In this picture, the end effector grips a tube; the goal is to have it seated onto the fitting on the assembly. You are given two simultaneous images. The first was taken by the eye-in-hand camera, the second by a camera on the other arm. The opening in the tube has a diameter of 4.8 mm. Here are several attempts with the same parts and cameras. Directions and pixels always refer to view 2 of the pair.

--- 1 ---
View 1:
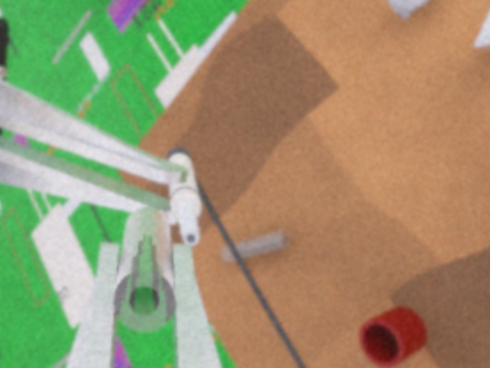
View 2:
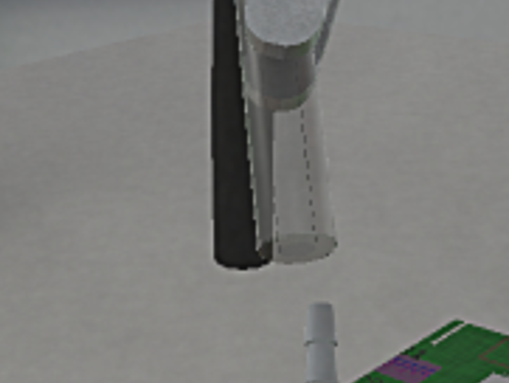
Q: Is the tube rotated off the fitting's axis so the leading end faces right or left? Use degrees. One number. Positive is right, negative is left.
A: 5
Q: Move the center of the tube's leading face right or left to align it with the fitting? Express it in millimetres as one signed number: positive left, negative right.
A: -3
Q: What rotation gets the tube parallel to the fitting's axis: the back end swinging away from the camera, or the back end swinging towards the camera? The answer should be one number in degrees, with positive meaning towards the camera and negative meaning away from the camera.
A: -1
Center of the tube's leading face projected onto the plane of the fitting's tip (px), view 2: (298, 278)

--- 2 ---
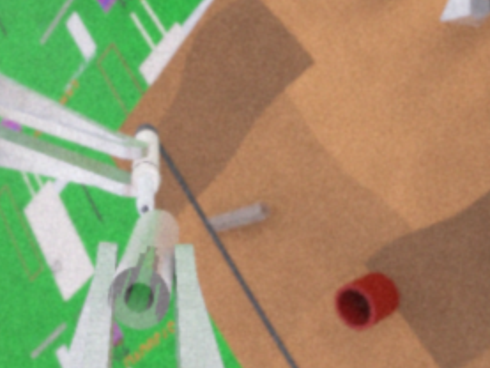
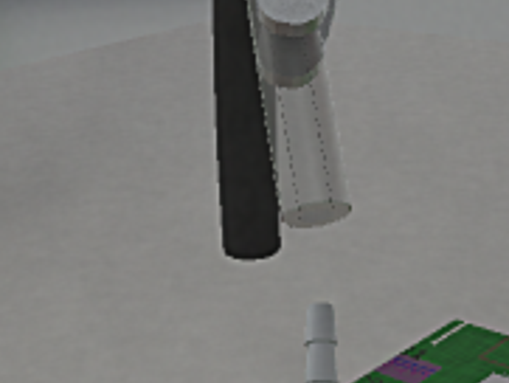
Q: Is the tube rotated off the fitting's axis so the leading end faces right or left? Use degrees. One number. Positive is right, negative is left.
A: 8
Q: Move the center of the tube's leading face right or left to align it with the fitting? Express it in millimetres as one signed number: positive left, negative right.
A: 0
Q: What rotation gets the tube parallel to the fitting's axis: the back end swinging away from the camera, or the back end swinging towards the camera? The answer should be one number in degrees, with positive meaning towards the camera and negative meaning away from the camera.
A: -5
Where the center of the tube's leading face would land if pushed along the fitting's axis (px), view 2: (318, 313)

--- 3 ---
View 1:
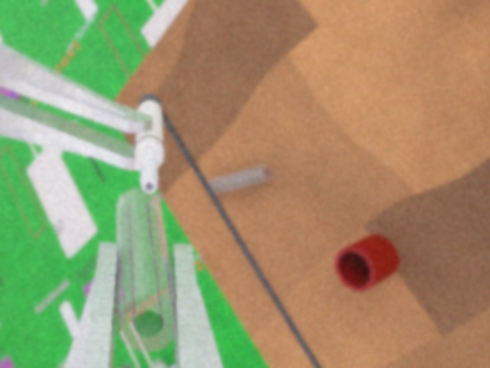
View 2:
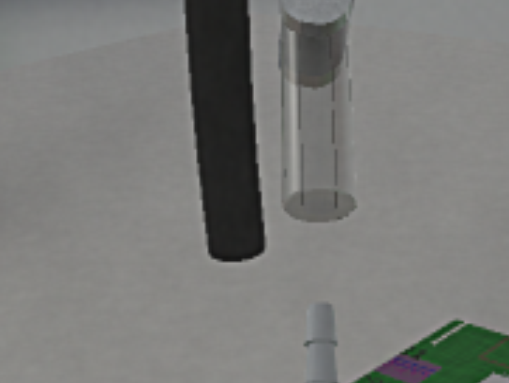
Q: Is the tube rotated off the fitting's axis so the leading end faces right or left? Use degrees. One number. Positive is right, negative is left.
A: 1
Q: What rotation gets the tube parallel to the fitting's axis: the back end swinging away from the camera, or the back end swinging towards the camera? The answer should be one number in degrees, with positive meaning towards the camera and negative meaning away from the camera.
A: 3
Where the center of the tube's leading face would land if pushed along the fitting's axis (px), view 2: (320, 300)
